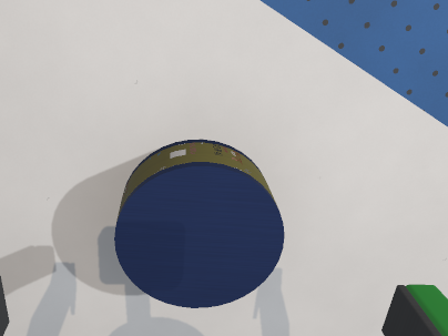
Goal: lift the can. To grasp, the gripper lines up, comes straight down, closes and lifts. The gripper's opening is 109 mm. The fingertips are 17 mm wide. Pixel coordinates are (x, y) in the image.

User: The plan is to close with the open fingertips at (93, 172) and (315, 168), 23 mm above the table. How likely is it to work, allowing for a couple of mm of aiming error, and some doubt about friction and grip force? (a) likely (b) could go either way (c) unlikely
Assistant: c
